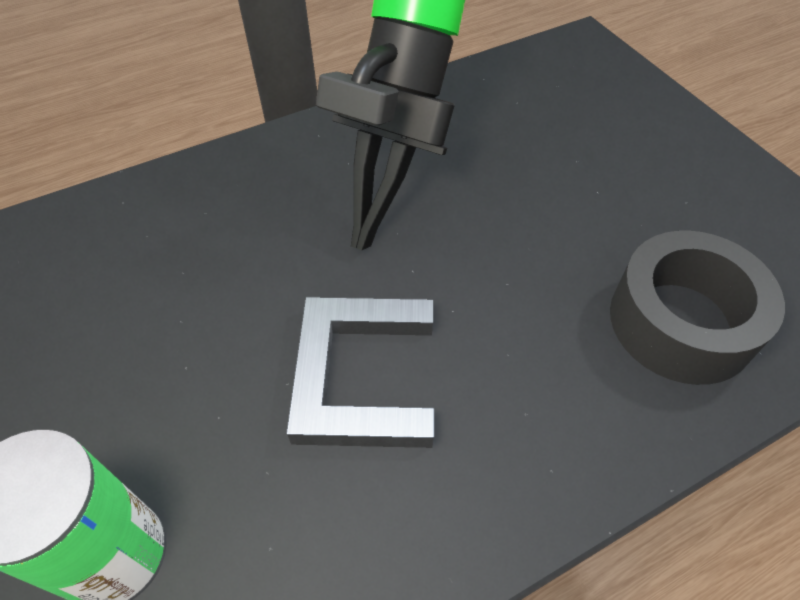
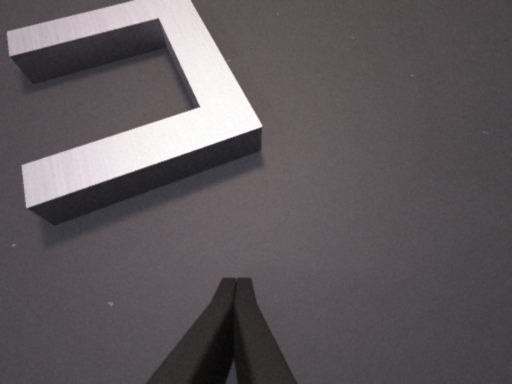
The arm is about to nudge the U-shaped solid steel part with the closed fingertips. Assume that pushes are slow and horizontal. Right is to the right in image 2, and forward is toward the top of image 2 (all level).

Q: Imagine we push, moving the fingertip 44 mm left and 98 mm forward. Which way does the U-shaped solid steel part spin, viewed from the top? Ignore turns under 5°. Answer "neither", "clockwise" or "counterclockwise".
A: neither

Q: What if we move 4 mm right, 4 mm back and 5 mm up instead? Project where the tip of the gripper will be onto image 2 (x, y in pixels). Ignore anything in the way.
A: [246, 313]

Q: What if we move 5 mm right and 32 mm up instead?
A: [248, 289]
